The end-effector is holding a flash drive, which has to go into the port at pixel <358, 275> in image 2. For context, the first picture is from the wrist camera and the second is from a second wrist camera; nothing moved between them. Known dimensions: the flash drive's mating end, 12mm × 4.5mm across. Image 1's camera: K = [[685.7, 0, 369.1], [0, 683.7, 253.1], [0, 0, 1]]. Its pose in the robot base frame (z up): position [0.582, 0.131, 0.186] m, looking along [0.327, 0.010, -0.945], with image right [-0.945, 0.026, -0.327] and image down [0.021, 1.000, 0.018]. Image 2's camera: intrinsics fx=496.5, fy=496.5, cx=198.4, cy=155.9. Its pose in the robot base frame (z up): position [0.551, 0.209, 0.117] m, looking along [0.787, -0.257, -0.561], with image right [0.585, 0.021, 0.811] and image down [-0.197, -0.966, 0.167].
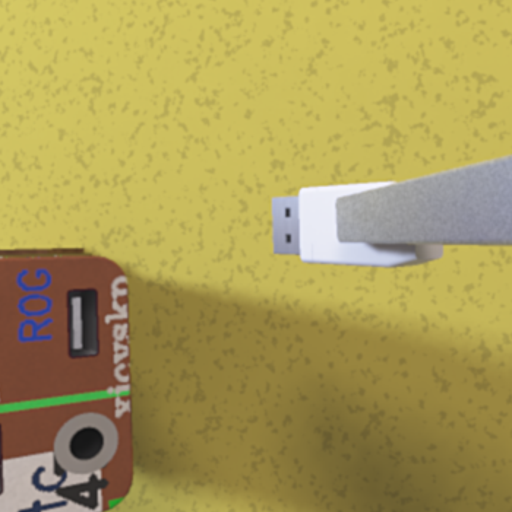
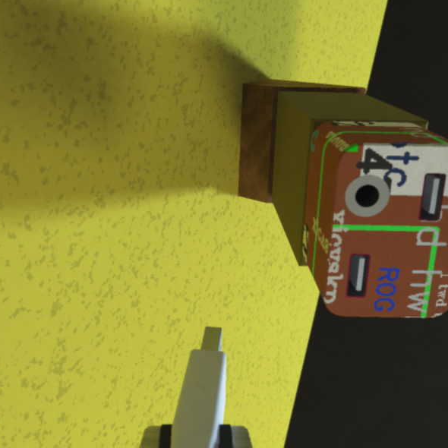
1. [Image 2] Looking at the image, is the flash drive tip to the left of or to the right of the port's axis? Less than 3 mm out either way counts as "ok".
Left
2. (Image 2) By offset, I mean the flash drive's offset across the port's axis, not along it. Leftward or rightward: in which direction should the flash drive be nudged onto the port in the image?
Rightward
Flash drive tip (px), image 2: [213, 346]
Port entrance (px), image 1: [83, 323]
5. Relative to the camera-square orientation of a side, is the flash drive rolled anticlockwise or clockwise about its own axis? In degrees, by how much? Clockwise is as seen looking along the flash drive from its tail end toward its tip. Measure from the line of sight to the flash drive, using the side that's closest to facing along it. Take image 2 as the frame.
Anticlockwise, 8°
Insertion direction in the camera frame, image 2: [0.00, -0.26, 0.97]
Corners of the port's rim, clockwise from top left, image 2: [351, 255], [369, 255], [364, 296], [347, 295]
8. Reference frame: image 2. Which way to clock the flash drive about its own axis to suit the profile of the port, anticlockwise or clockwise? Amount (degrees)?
Clockwise, 1°
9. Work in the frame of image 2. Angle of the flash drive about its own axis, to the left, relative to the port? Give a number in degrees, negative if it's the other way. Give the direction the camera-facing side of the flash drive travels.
1
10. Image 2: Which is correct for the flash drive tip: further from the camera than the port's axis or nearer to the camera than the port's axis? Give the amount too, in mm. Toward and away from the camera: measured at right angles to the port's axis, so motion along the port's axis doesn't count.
Further, 5 mm
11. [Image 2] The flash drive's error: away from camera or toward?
Away from the camera.
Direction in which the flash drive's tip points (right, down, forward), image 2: [0.13, -0.22, 0.97]
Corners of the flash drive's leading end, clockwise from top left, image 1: [271, 197], [288, 197], [290, 253], [272, 254]
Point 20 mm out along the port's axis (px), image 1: [111, 332]
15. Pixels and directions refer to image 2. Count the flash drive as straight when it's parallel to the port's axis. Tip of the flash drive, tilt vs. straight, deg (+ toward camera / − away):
-4°
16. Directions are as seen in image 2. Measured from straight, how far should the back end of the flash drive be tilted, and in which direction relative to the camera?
4°, away from the camera
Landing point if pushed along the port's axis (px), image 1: [266, 226]
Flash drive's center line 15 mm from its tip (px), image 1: [325, 225]
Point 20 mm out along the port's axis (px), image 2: [384, 318]
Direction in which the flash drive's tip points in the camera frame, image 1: [-0.68, -0.03, 0.73]
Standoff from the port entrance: 7 mm
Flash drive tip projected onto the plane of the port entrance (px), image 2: [212, 331]
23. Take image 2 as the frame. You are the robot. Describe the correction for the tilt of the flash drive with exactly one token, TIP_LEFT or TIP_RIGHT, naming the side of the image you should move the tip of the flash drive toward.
TIP_LEFT
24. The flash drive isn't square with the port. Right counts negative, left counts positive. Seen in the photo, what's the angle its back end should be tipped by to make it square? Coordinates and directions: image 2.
-7°
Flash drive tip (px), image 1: [280, 225]
